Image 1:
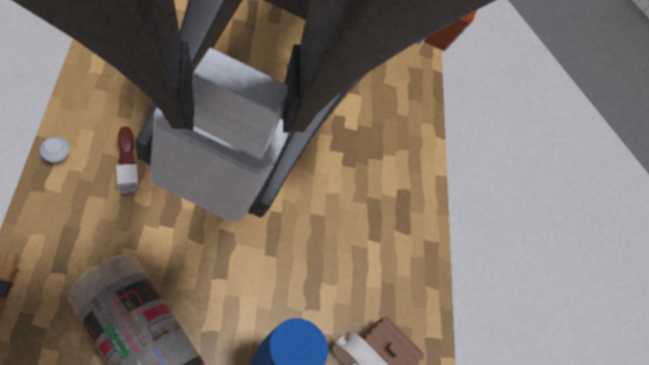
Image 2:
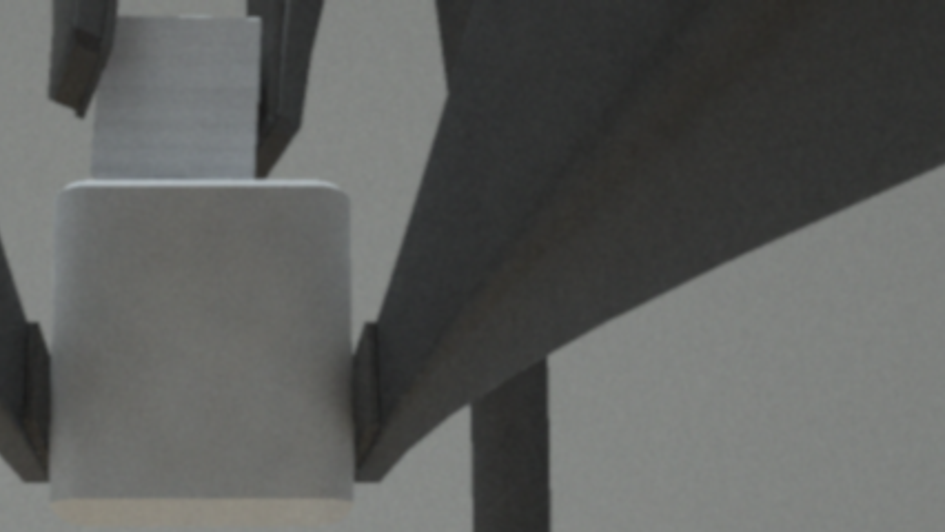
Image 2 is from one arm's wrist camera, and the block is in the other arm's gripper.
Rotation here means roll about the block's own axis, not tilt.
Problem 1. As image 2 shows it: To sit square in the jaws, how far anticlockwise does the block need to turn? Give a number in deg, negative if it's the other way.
-25
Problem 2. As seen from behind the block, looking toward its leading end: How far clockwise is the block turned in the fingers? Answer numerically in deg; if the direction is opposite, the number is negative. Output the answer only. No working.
25
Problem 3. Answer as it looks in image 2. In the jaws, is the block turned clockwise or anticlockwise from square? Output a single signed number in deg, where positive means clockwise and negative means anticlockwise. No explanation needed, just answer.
-25
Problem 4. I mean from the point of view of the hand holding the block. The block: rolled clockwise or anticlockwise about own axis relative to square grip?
clockwise
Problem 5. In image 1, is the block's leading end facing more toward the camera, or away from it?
away
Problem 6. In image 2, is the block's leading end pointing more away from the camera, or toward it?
toward
